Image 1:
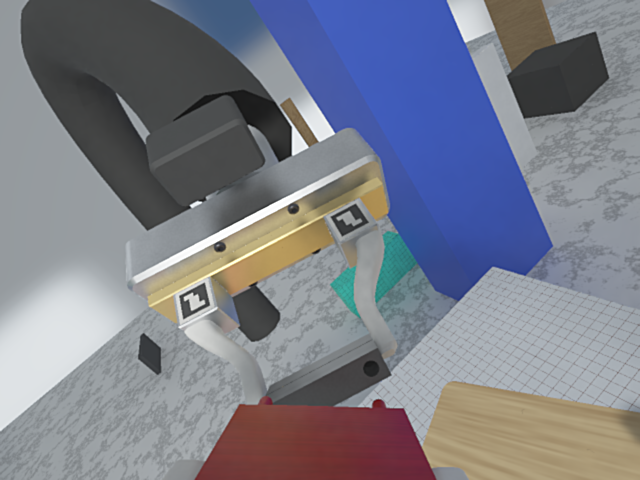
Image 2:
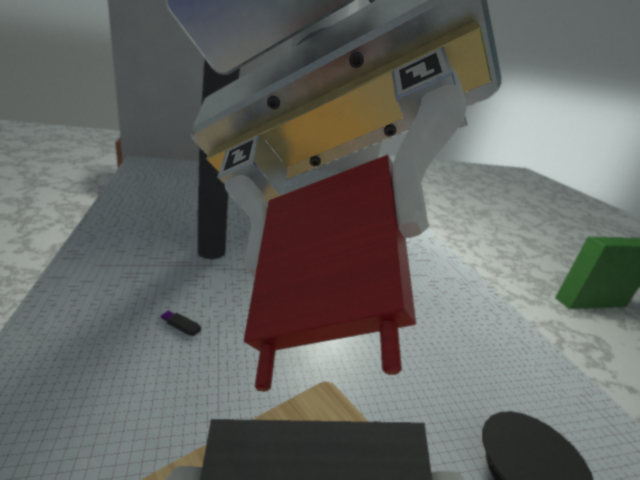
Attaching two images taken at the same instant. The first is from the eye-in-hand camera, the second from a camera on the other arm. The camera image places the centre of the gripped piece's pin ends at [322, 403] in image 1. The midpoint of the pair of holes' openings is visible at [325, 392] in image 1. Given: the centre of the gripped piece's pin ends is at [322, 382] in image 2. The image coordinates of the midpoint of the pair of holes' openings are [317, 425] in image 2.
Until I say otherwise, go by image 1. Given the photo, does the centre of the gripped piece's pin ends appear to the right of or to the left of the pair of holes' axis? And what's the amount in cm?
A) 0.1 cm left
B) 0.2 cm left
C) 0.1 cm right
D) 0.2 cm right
A
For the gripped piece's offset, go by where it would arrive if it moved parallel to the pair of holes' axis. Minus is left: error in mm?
-1 mm
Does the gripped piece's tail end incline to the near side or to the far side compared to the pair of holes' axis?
Far side
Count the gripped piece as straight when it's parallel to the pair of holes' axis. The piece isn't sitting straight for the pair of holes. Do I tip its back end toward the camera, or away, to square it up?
Toward
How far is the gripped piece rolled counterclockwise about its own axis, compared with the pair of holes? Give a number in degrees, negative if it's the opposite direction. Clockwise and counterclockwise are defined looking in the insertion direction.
-28
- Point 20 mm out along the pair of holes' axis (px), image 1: [324, 420]
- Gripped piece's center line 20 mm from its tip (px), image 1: [319, 439]
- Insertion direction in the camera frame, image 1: [0.02, 0.06, 1.00]
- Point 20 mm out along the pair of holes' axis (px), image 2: [319, 332]
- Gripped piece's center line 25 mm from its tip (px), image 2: [326, 283]
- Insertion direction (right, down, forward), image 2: [-0.02, 0.80, -0.60]
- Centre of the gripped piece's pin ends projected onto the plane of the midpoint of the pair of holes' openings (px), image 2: [321, 425]
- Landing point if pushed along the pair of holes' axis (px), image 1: [322, 393]
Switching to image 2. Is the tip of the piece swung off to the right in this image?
No.
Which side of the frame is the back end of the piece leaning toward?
Right
